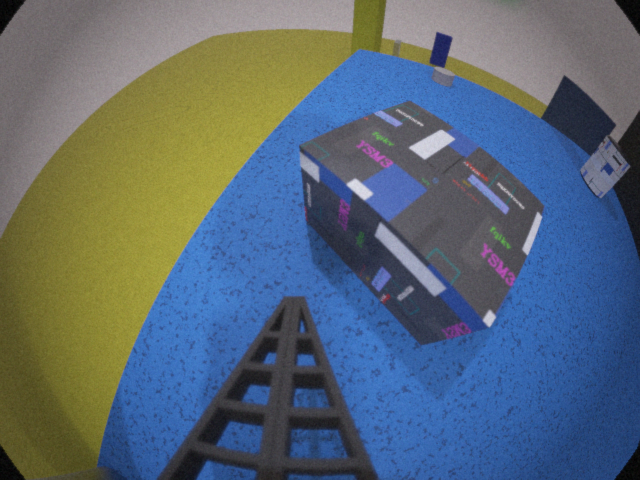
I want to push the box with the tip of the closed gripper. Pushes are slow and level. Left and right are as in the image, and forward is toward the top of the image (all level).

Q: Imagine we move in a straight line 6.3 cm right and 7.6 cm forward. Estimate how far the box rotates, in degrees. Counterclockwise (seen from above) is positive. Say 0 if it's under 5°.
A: -20

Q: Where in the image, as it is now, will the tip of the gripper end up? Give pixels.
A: (411, 169)

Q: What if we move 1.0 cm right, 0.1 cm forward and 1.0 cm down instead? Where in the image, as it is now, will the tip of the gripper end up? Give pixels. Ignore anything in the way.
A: (320, 306)

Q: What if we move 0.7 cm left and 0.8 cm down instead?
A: (281, 307)
